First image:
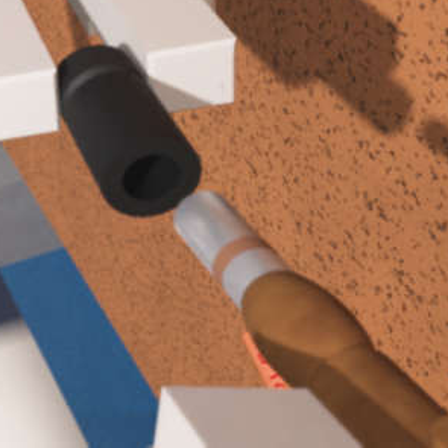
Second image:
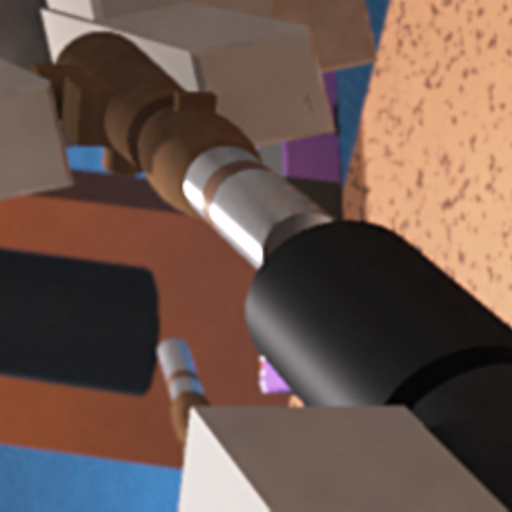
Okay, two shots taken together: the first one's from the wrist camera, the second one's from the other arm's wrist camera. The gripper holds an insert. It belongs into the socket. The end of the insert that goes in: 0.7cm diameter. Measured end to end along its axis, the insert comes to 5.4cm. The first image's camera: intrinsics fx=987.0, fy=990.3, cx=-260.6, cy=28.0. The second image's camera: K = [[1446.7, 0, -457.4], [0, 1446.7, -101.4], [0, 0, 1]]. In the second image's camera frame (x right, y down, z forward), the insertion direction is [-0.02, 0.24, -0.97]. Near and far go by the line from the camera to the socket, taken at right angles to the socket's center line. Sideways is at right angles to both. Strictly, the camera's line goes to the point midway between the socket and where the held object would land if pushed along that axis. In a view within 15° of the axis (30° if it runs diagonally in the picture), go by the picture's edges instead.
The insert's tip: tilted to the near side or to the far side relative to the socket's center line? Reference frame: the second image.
near side

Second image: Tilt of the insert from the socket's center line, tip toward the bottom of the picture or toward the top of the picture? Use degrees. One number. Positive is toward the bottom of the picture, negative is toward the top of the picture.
-2

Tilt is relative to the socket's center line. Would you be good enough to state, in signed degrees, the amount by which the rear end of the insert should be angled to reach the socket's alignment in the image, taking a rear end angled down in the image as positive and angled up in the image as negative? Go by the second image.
-2°

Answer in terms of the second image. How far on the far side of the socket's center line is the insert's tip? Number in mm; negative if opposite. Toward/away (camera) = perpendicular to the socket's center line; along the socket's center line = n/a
3
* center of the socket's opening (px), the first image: (151, 177)
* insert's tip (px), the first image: (200, 214)
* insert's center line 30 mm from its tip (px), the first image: (351, 387)
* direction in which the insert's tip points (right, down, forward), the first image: [-0.03, -0.36, 0.93]
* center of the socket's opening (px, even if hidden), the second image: (337, 302)
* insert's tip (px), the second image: (305, 253)
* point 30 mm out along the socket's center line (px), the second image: (169, 136)
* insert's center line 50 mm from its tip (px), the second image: (110, 85)
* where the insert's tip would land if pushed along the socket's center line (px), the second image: (371, 316)
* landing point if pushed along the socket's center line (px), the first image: (170, 167)
